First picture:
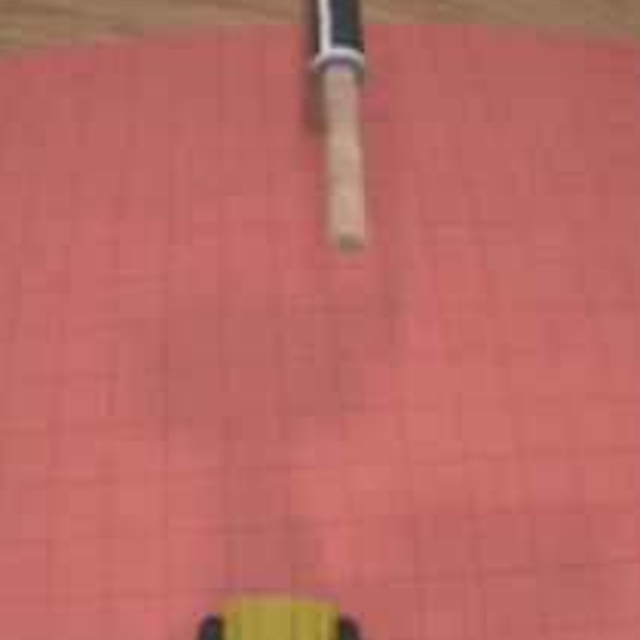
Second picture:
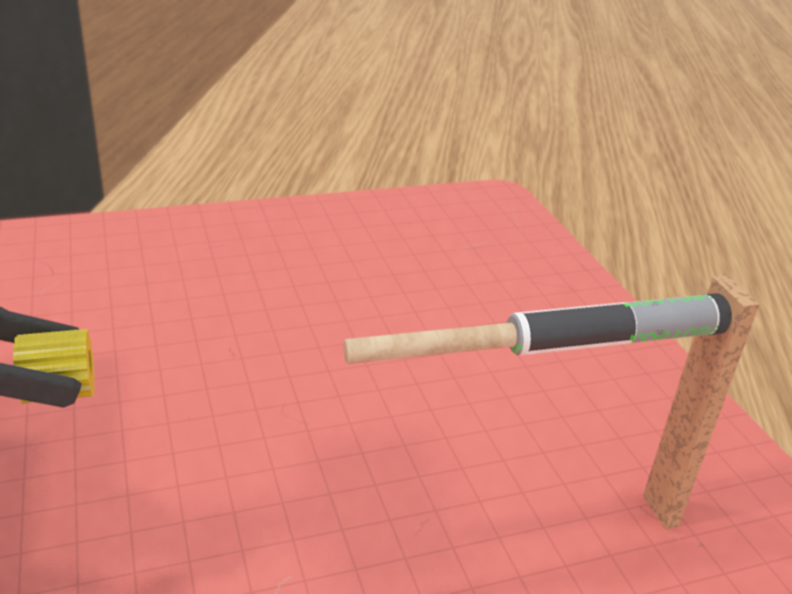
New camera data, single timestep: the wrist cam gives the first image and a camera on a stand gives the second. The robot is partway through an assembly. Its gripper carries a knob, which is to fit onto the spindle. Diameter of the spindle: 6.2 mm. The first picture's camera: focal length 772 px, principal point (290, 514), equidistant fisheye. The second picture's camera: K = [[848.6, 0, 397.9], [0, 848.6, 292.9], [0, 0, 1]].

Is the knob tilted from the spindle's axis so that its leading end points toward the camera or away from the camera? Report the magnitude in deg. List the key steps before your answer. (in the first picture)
If it were straight, the knob would be seen about 80° from end-on
It's seen about 80° from end-on
Its back end leans 80 - 80 = 0°
Answer: 0 degrees
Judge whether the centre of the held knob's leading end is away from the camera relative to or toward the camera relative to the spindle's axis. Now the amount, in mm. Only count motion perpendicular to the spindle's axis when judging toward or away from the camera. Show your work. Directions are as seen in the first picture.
The first picture: leading end at (278, 607), spindle at (348, 244)
The second picture: leading end at (90, 362), spindle at (345, 351)
Let g be the gap along the axis, d the offset away from the first picture's camera, and s the offset to the right in the first picture
s ≈ -11.2 mm
In the first picture it looks 49.9 mm out along the axis: 0.8 g + 0.6 d + 0.03 s = 49.9
In the second picture it looks -3.7 mm across the axis (down is positive): 0.8 d + 0.6 s = -3.7
Solving: g = 60.0 mm, d = 3.8 mm
Answer: Away, 3.8 mm
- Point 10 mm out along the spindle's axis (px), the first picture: (350, 292)
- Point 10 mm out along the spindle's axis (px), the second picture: (305, 356)
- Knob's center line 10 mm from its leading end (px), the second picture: (45, 367)
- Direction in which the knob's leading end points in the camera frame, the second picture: [0.96, -0.08, 0.25]
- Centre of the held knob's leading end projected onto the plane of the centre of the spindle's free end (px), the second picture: (336, 338)
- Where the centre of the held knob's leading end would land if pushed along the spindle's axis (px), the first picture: (282, 257)
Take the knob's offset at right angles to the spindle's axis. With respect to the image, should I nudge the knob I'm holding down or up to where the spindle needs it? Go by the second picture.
down
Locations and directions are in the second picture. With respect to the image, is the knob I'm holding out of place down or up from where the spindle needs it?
up
